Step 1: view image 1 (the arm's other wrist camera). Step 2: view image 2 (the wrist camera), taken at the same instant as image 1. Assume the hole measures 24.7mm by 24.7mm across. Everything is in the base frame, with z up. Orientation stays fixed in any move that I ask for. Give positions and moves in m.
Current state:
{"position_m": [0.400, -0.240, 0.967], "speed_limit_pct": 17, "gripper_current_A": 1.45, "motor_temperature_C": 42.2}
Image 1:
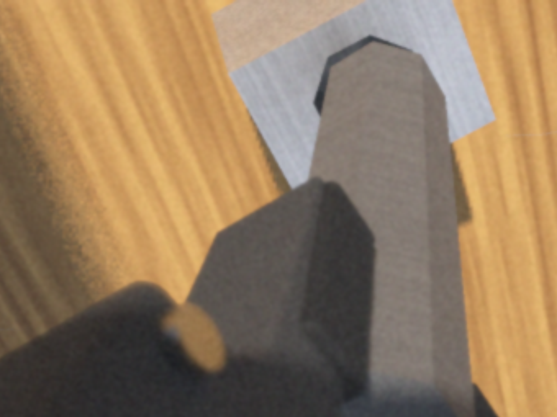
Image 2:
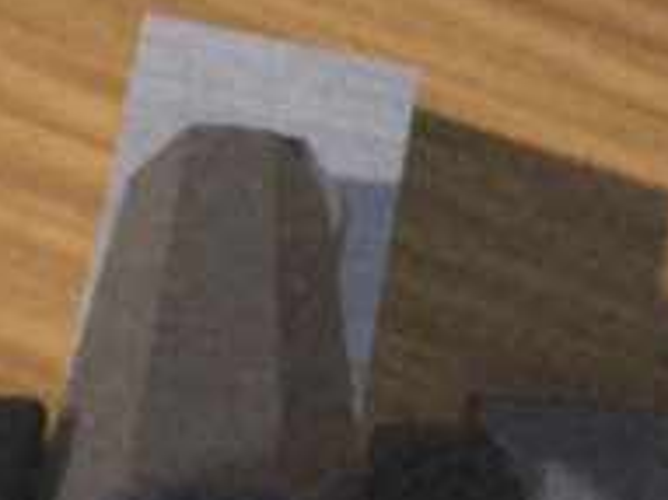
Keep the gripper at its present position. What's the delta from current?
[0.000, 0.000, 0.000]
